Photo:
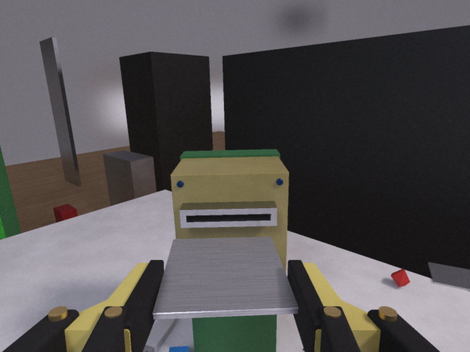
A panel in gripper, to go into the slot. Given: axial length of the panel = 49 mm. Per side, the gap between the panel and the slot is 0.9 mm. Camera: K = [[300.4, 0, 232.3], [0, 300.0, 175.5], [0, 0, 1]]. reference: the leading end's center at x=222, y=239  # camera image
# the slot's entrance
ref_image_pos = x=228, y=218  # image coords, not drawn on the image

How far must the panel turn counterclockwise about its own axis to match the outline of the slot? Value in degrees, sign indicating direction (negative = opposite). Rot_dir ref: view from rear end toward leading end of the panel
1
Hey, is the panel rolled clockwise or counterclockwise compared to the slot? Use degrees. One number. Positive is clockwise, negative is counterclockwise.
1
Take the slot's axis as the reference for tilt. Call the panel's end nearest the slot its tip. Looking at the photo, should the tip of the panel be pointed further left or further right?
It should be pointed further right.
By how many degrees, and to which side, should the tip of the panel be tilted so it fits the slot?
3° to the right
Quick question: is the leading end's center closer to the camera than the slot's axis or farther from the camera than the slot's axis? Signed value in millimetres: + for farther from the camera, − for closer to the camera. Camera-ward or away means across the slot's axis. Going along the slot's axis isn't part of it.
-1.6
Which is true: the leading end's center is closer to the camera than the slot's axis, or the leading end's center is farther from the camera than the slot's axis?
closer
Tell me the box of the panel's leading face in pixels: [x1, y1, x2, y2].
[173, 236, 271, 243]
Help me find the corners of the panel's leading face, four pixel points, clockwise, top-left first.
x=173, y=239, x=271, y=236, x=271, y=240, x=173, y=243
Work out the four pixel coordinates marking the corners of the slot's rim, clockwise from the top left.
x=186, y=215, x=271, y=213, x=270, y=220, x=186, y=222
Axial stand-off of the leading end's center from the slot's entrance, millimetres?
29.0 mm
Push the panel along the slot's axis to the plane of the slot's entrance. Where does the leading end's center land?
x=224, y=215
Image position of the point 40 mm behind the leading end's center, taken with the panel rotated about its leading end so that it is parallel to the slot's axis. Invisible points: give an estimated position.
x=219, y=295
